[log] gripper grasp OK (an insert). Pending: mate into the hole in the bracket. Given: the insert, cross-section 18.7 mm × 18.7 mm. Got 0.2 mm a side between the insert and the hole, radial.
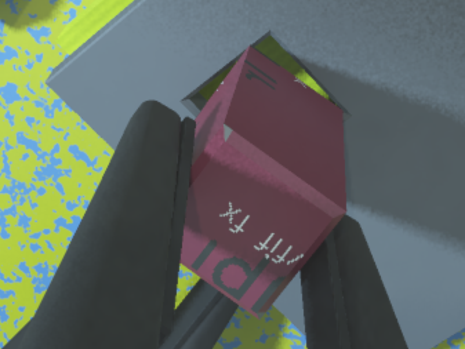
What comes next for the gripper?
Swing the insert's tail end 2° right and 9° farther from the camera, pivoting on its leading end. Twist it 14° clockwise, as seen from its tail end. Then push it straight in.
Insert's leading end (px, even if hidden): (264, 117)
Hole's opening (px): (265, 108)
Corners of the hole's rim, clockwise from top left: (187, 101), (270, 37), (344, 115), (261, 175)
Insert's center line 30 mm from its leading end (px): (245, 205)
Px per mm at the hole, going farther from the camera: 5.2
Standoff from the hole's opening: 3 mm
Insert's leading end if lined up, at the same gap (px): (264, 118)
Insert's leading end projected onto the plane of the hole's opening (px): (265, 107)
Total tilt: 9°
